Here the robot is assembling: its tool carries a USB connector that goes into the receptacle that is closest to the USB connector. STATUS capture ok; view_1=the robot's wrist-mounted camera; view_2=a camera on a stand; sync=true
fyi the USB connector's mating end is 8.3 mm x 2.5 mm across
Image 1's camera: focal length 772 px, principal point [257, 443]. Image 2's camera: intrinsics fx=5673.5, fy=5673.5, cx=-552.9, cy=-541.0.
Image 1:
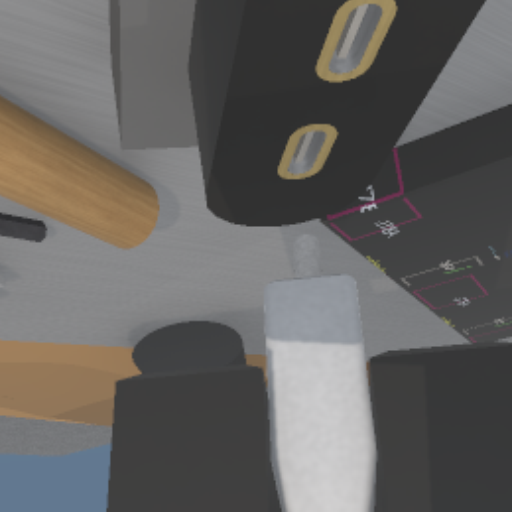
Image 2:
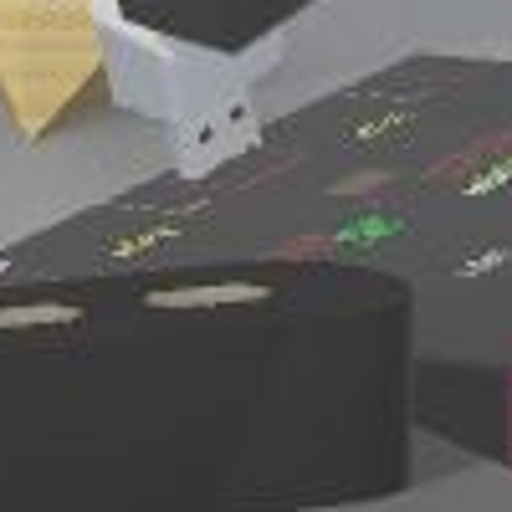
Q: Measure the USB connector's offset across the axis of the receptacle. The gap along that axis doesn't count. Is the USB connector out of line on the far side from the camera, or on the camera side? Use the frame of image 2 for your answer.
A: On the camera side, 1.5 mm.
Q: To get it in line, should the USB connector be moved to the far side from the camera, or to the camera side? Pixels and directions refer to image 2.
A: To the far side from the camera, 1.5 mm.
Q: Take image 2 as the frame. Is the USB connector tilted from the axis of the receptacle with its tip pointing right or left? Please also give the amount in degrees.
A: 12° right
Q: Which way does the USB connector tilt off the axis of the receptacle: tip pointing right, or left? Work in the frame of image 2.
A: right
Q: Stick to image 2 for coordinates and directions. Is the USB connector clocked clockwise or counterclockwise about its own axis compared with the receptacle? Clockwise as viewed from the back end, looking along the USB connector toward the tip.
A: counterclockwise
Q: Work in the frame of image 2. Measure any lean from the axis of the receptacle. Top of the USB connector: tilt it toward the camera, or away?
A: Away
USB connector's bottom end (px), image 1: [307, 262]
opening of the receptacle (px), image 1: [306, 153]
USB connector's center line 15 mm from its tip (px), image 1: [317, 387]
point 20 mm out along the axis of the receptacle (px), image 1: [336, 339]
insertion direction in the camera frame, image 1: [-0.14, -0.98, 0.14]
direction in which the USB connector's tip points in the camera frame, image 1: [-0.03, -0.87, 0.49]
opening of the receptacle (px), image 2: [207, 295]
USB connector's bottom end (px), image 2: [219, 156]
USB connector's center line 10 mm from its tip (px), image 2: [192, 48]
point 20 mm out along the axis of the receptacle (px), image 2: [209, 50]
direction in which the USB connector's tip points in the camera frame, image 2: [0.26, 0.90, 0.36]
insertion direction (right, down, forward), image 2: [0.01, 1.00, 0.09]
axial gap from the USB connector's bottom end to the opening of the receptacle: 11.7 mm
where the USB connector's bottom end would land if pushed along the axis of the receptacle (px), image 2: [218, 300]
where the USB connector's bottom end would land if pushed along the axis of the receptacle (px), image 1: [290, 153]
